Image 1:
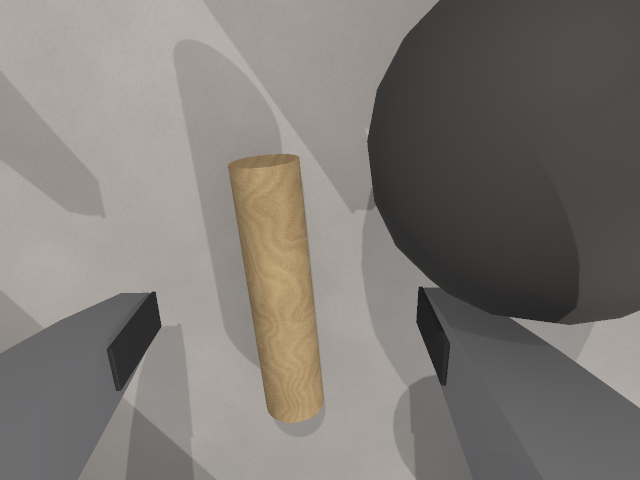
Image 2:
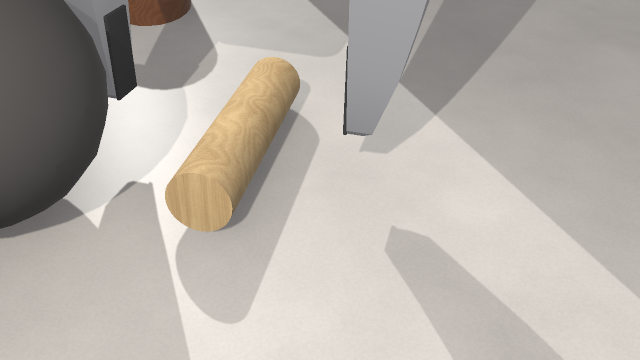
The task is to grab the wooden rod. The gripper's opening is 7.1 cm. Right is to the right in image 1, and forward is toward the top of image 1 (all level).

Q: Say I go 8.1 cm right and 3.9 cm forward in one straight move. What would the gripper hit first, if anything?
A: The ball
